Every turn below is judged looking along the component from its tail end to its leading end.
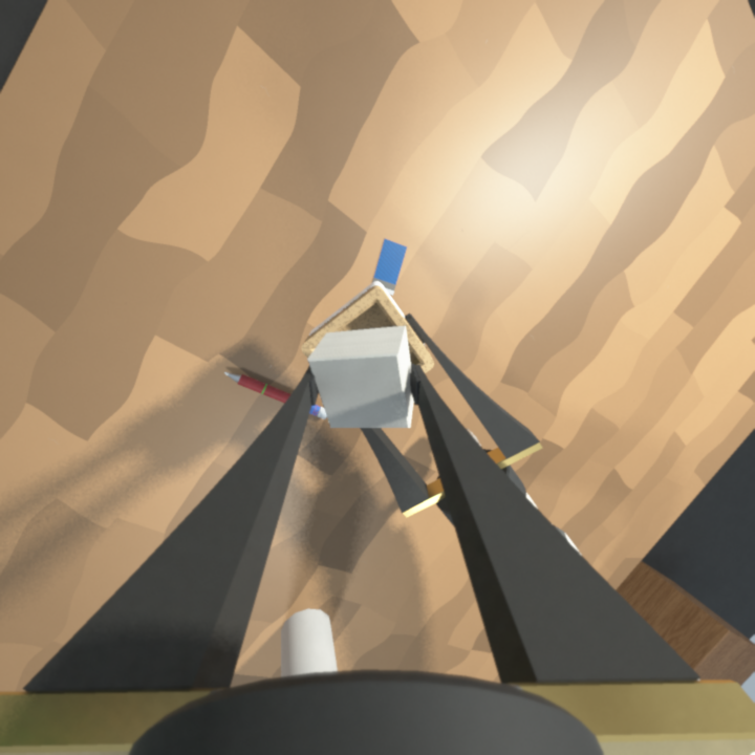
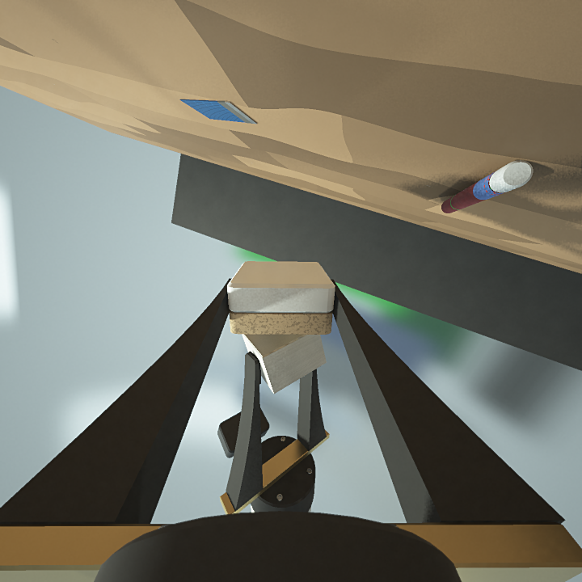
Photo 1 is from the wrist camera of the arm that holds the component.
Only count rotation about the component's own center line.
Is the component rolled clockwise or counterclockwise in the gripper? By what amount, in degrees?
counterclockwise, 11°
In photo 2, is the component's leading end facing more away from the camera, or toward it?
toward
